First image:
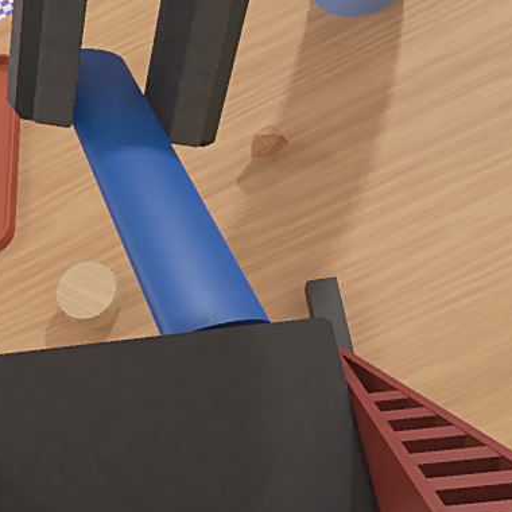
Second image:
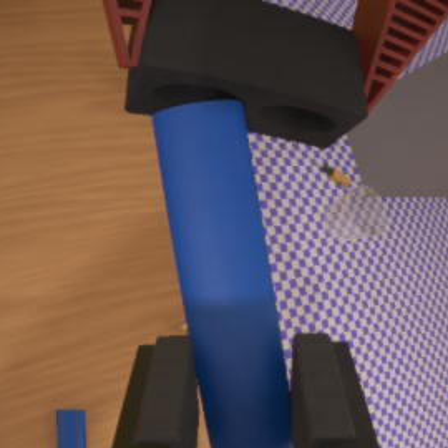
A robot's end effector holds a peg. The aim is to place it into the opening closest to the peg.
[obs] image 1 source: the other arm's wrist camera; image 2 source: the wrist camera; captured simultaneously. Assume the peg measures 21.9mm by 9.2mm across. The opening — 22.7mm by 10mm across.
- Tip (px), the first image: [220, 336]
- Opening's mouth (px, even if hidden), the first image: [223, 344]
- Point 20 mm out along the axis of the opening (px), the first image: [206, 245]
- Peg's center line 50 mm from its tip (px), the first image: [134, 159]
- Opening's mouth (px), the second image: [199, 97]
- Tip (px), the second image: [196, 109]
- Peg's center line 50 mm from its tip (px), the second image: [230, 309]
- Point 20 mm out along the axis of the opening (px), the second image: [198, 168]
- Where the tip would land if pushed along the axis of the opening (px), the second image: [197, 101]
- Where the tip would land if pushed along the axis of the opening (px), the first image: [222, 348]
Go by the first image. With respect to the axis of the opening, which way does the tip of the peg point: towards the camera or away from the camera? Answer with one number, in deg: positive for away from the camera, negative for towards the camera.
-8
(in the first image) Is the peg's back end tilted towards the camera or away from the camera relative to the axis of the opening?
Away
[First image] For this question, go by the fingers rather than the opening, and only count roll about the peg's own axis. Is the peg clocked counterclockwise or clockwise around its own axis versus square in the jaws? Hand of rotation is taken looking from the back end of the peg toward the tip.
Clockwise
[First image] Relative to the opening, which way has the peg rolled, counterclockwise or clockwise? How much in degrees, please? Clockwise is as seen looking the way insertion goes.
Counterclockwise, 18°
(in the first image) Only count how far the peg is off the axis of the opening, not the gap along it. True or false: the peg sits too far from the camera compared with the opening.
True
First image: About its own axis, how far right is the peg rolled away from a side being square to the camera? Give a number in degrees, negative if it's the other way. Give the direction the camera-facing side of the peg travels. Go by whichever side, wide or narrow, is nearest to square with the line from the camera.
33
